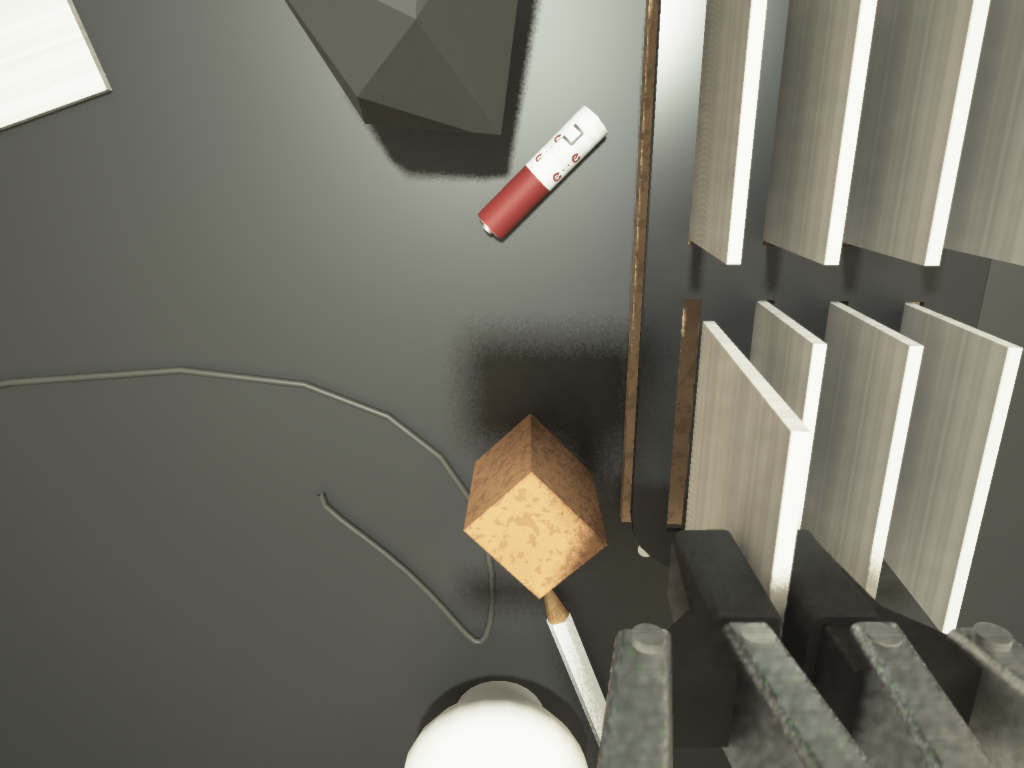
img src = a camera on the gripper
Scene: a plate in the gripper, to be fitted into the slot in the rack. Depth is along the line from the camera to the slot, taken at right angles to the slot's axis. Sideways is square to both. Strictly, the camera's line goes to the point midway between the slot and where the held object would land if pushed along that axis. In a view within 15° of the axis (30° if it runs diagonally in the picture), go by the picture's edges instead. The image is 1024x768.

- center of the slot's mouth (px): (683,422)
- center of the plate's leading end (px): (697,451)
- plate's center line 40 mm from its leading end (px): (730,530)
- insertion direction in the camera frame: [0.09, -0.31, 0.95]
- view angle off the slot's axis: 23 deg
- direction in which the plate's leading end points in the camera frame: [0.09, -0.31, 0.95]

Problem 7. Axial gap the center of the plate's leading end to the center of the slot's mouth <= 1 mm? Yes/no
no
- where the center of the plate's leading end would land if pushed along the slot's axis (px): (686,425)
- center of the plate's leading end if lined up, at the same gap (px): (693,447)

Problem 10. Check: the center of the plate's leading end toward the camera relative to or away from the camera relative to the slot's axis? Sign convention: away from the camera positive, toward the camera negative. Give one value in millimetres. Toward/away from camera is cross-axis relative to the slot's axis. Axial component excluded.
1.4

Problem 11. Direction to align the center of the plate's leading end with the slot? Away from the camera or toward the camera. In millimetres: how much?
toward, 1.4 mm
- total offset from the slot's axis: 1.4 mm
